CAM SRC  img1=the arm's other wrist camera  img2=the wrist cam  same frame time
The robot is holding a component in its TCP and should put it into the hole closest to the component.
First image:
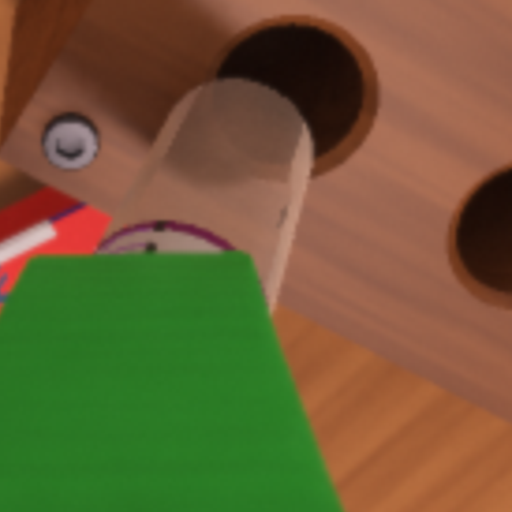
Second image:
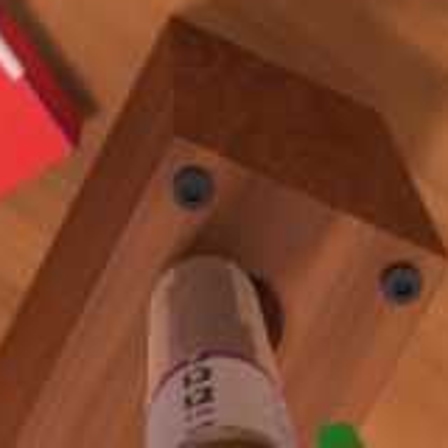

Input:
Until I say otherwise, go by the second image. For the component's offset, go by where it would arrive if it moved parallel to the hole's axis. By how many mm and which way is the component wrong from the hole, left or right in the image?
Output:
3.5 mm left
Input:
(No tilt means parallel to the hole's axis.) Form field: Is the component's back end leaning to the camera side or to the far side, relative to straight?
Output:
The back end leans 15° to the camera side.
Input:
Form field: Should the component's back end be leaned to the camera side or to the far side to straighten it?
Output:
The back end should be leaned 15° to the far side.
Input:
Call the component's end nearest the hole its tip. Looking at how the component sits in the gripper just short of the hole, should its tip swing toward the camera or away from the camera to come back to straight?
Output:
Its tip should swing 15° toward the camera.
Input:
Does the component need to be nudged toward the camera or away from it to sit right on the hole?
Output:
Away from it
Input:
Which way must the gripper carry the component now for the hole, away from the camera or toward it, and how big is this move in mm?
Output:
Away from the camera, 5.5 mm.
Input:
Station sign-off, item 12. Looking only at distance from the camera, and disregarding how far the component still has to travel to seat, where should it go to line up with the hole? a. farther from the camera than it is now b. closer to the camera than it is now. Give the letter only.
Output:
a
